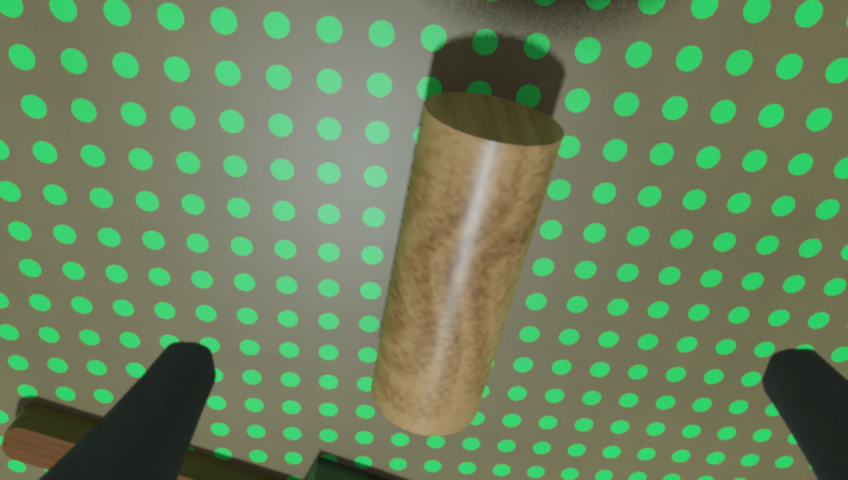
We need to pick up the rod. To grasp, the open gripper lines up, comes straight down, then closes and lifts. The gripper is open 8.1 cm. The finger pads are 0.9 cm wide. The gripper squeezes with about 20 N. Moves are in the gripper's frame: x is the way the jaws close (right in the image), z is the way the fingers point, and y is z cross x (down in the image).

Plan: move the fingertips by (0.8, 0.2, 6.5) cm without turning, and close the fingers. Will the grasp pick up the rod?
No.

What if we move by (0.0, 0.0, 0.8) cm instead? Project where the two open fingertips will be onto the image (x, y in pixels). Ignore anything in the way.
(228, 330) and (743, 336)

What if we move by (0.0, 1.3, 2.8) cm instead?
(267, 318) and (679, 322)

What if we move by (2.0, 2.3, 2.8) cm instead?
(368, 358) and (767, 362)

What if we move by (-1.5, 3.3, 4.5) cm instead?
(229, 339) and (575, 343)
